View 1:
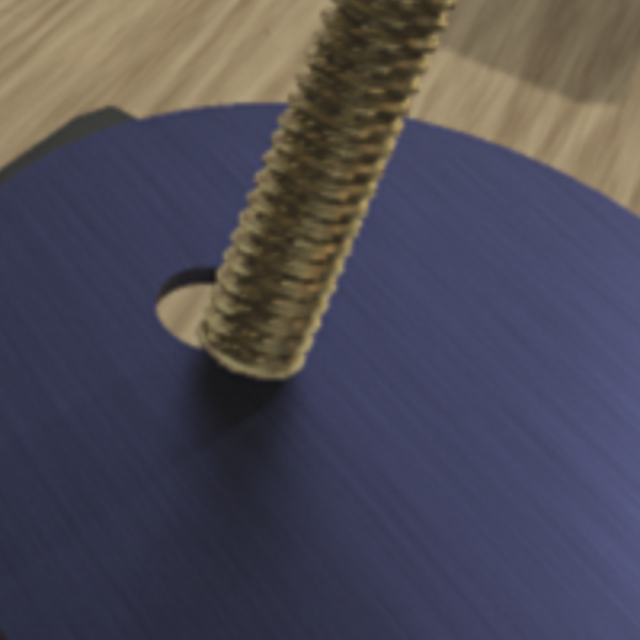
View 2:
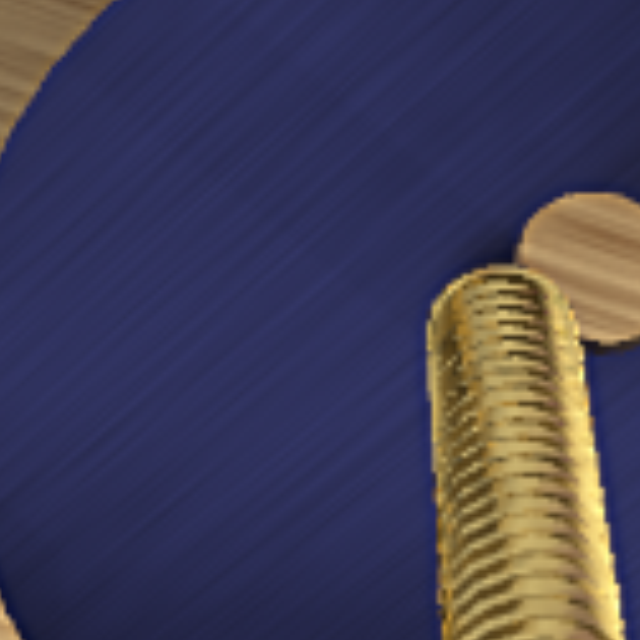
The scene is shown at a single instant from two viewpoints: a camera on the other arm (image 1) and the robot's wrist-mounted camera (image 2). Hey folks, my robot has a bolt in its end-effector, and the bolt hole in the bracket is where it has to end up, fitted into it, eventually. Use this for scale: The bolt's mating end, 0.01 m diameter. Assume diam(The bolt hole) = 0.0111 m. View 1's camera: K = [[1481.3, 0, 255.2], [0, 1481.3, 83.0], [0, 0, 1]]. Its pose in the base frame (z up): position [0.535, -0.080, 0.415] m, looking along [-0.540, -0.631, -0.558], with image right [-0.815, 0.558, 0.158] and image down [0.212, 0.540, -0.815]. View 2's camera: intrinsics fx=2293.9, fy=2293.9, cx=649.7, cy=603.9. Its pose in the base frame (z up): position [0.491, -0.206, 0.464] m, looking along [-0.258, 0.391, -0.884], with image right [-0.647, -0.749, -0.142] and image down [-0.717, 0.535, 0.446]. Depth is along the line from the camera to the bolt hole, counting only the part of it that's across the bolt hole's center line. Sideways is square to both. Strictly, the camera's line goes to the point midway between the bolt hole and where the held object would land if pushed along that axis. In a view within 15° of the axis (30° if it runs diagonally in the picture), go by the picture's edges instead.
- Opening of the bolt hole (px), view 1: [216, 307]
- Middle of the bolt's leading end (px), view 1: [247, 349]
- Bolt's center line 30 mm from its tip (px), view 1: [372, 45]
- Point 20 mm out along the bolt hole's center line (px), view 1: [250, 133]
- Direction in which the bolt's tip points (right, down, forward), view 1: [-0.34, 0.88, 0.34]
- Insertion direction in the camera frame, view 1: [-0.16, 0.81, 0.56]
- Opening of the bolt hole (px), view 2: [596, 274]
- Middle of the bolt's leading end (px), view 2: [502, 327]
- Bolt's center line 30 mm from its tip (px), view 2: [528, 594]
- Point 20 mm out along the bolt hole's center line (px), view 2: [540, 385]
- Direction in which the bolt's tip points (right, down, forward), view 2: [-0.10, -0.59, 0.80]
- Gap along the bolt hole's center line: 1 mm
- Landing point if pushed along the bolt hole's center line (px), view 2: [506, 319]
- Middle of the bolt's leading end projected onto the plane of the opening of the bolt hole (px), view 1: [244, 361]

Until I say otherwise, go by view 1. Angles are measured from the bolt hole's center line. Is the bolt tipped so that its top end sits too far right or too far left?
right

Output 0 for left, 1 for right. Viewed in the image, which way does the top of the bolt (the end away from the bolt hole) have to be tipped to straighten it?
0

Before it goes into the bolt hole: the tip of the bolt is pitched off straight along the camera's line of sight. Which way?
Toward the lens

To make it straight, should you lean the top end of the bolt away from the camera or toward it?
toward

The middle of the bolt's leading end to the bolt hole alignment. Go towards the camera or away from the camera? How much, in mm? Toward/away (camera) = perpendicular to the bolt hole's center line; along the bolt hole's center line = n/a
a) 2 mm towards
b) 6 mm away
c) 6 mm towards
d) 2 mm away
b
